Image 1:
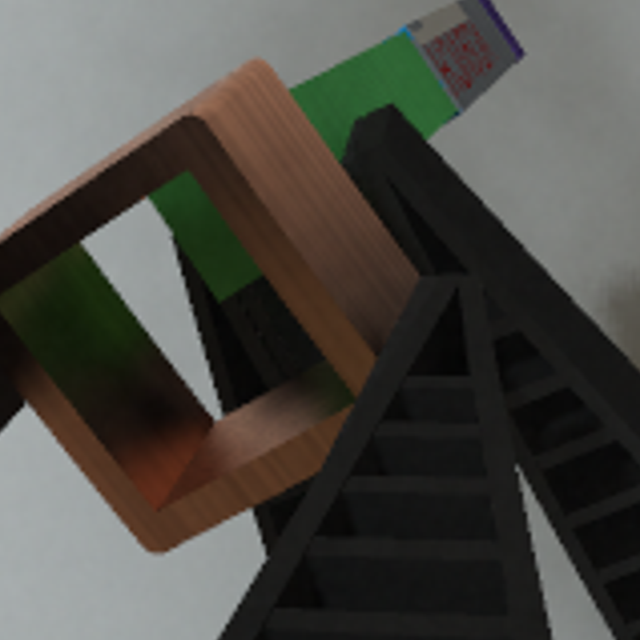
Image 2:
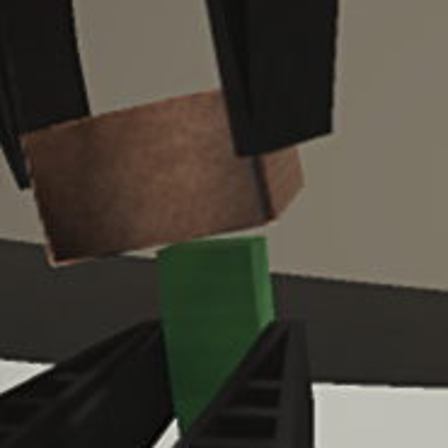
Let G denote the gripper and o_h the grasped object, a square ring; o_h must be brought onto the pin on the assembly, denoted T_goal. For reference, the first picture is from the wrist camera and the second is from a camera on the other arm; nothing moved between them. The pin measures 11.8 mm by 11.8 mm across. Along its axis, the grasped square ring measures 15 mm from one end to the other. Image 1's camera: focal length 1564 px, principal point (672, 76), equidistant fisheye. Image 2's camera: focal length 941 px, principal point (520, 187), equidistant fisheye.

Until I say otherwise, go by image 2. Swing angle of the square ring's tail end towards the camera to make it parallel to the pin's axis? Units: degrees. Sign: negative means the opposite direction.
-5

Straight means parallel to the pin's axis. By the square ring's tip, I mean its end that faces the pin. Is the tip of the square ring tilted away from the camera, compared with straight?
Yes

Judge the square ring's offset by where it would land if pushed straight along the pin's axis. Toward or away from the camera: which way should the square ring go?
Away from the camera

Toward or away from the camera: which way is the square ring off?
Toward the camera

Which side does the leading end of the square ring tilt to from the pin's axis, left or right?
Right

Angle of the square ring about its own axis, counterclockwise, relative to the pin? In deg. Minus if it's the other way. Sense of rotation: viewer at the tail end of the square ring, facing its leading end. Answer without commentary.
-1

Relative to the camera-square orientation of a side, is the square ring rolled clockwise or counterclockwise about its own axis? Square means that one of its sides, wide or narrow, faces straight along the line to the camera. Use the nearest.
Clockwise

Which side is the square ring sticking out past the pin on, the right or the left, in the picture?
left

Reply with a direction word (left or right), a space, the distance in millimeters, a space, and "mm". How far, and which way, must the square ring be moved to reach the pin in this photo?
right 3.0 mm

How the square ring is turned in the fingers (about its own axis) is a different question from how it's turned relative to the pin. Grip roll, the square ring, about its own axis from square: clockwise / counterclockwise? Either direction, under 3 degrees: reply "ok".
Counterclockwise

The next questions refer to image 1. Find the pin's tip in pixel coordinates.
(233, 207)

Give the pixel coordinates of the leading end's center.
(232, 271)

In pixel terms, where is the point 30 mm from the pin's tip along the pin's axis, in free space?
(98, 303)

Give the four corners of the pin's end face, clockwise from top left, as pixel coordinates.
(139, 185), (249, 109), (330, 229), (219, 302)

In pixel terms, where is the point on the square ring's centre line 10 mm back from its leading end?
(191, 323)

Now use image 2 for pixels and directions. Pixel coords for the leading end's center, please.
(186, 222)

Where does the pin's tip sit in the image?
(212, 242)

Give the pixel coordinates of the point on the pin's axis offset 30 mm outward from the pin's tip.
(196, 3)

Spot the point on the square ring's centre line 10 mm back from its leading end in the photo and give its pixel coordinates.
(168, 141)

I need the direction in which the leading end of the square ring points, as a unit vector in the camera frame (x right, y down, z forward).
[0.17, 0.97, 0.18]

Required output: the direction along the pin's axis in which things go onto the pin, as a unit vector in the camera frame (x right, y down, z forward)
[0.07, 1.00, 0.06]

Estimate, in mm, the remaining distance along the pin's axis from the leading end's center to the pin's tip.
3.0 mm

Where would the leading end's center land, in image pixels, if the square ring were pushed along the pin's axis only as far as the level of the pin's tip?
(189, 247)

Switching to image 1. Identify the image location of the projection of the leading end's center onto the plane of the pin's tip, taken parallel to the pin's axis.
(243, 262)
